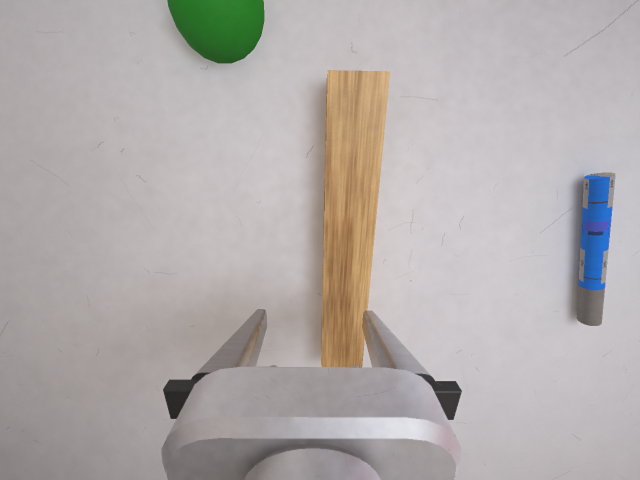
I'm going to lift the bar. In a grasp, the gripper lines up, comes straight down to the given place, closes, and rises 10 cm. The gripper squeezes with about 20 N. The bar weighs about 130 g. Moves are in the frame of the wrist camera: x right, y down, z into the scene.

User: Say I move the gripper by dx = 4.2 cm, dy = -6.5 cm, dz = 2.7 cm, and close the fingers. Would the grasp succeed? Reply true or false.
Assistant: false

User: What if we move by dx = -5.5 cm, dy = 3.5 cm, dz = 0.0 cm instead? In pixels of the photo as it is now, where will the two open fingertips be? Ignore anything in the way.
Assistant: (186, 369) and (282, 370)

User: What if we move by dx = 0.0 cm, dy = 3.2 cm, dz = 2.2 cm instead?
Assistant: (273, 351) and (357, 351)
